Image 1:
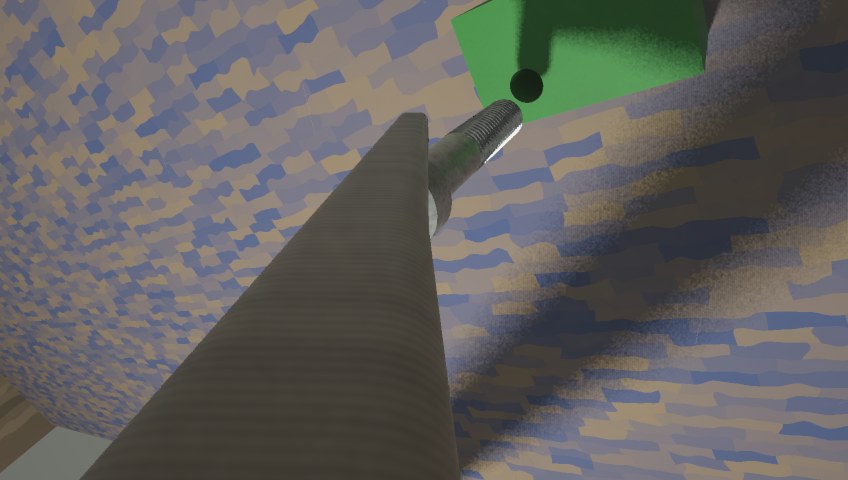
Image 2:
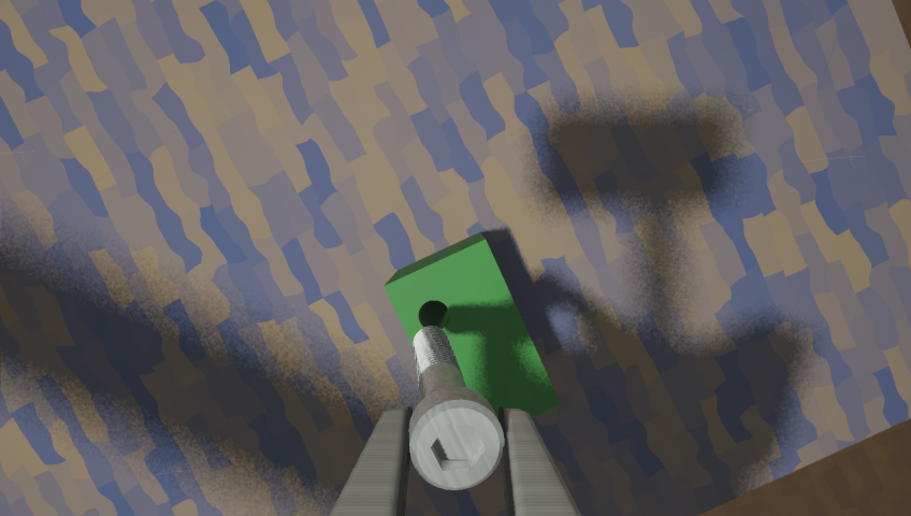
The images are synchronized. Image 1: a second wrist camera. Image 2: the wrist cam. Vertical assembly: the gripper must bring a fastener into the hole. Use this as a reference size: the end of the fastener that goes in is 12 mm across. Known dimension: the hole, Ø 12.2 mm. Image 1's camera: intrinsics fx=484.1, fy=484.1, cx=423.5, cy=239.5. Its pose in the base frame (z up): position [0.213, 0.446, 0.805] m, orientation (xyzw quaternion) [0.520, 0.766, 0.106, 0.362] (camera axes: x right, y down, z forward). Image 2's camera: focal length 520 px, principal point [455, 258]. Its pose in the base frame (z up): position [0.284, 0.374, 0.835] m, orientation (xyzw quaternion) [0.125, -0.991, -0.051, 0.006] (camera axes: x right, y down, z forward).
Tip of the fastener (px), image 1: [504, 117]
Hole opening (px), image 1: [526, 86]
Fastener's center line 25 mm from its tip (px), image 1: [477, 140]
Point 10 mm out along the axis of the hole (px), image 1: [517, 95]
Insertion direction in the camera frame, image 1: [0.44, -0.54, 0.72]
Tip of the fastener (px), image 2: [430, 342]
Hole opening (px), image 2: [434, 315]
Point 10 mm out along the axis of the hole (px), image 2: [432, 321]
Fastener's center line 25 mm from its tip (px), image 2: [436, 366]
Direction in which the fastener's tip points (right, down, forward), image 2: [-0.12, -0.12, 0.99]
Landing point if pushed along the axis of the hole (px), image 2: [434, 321]
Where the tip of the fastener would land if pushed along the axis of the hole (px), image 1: [532, 86]
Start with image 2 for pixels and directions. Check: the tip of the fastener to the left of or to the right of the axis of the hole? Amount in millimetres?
Right, 0.1 mm
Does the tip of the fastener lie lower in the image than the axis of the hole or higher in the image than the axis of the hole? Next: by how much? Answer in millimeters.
Lower, 2.4 mm
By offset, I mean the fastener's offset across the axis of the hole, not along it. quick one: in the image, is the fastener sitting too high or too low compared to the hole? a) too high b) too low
b
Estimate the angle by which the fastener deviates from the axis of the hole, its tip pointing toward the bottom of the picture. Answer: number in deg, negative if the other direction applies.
-1
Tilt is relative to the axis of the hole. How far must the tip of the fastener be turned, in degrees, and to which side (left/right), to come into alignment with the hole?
7 degrees, right
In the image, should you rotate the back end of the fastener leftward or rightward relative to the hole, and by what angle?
Leftward, 7°
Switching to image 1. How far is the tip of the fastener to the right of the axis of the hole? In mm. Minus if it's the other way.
2.4
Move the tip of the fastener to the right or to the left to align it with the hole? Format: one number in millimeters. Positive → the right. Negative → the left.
-2.4
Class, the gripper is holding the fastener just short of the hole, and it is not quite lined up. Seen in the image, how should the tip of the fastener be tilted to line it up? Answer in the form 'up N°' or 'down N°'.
up 7°
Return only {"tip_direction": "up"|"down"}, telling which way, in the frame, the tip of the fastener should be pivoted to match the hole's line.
{"tip_direction": "up"}
